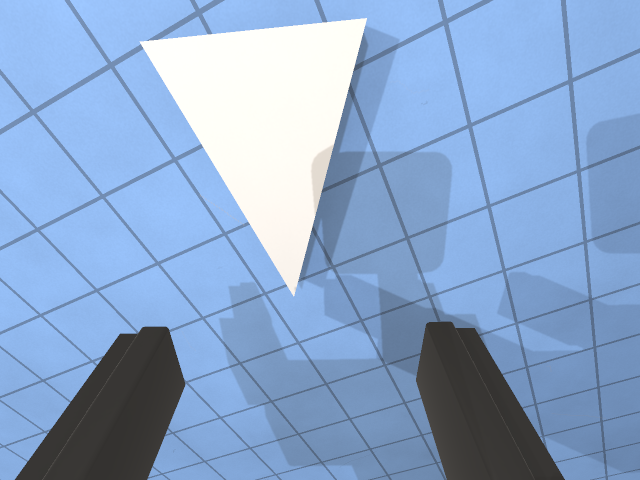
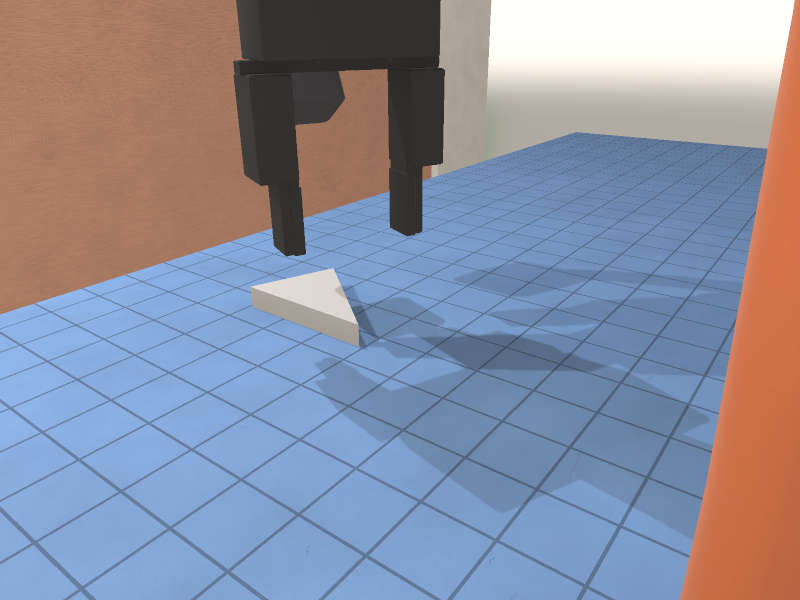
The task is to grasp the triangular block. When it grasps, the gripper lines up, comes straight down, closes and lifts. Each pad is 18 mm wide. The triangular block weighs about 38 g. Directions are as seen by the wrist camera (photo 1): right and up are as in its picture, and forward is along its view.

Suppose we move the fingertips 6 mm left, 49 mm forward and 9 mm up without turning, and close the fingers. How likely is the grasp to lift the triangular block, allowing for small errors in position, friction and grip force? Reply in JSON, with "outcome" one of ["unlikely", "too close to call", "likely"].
{"outcome": "too close to call"}

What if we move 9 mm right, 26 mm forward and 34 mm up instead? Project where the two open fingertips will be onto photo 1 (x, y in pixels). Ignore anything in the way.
[238, 228] and [423, 225]

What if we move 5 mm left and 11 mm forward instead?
[175, 343] and [389, 340]

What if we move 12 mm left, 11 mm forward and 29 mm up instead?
[152, 242] and [365, 239]
